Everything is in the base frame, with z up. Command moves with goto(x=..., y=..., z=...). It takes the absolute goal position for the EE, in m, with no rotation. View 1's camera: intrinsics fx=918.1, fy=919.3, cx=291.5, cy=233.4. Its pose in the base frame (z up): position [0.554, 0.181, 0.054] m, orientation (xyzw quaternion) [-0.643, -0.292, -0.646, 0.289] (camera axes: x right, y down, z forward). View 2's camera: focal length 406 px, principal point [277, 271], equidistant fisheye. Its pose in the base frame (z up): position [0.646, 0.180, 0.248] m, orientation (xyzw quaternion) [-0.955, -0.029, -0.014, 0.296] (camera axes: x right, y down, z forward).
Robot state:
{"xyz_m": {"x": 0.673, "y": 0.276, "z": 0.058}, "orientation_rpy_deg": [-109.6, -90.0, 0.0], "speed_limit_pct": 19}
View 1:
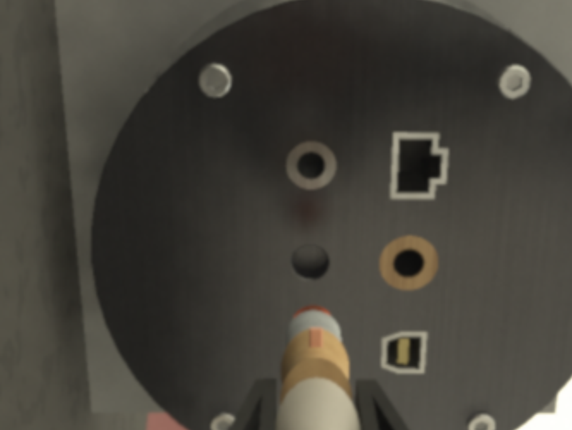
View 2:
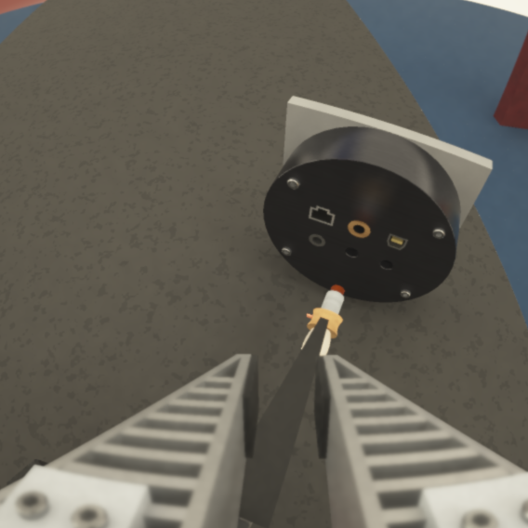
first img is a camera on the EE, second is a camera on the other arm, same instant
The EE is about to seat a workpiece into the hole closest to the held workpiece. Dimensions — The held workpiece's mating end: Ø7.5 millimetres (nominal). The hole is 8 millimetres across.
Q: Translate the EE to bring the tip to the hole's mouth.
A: goto(x=0.682, y=0.302, z=0.058)

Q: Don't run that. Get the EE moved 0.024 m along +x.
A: goto(x=0.697, y=0.276, z=0.058)
